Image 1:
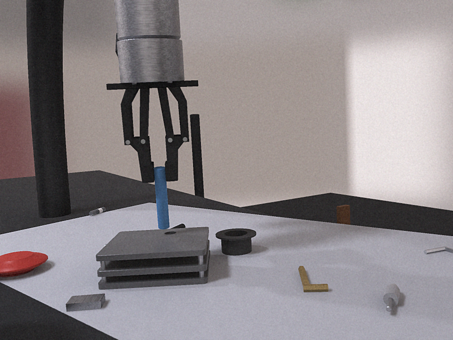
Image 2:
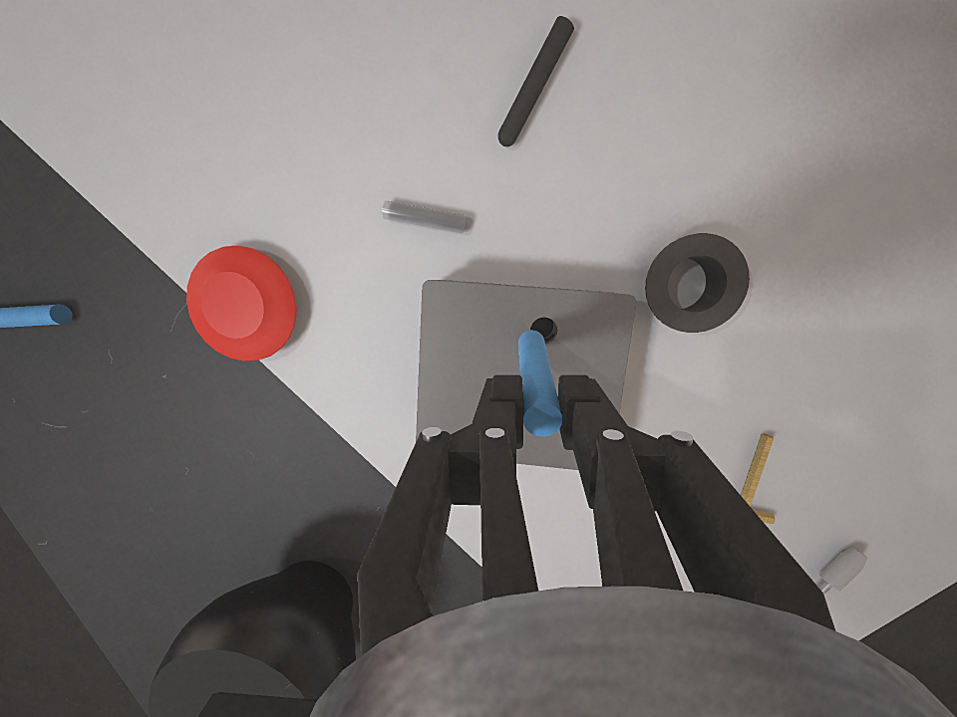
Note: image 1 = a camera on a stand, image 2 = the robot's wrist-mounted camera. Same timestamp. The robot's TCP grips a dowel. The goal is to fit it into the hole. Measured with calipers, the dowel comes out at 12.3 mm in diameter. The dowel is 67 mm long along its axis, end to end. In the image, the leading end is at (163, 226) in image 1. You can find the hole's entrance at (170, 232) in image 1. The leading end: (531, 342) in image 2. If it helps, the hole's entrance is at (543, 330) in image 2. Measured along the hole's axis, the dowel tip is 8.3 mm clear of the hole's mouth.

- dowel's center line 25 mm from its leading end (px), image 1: (162, 205)
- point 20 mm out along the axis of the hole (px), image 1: (169, 215)
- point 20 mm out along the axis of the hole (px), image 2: (547, 336)
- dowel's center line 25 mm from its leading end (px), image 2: (534, 364)
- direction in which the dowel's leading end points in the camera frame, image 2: [0.07, -0.40, 0.91]
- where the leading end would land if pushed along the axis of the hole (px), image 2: (530, 339)
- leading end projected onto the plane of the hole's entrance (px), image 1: (164, 234)
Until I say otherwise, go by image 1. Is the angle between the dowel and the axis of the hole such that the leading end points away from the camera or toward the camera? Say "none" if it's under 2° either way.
away
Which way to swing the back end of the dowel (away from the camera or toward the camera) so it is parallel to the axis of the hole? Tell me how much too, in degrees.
away, 12°
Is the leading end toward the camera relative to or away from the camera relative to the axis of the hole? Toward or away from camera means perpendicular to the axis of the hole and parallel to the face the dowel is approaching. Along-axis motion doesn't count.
toward
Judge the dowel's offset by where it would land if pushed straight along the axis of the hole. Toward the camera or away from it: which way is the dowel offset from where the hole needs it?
Toward
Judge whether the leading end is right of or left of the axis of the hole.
left
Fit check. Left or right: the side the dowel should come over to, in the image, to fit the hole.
Right
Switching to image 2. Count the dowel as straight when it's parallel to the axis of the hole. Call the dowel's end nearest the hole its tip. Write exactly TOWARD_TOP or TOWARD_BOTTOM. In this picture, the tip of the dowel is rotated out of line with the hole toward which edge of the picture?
TOWARD_TOP
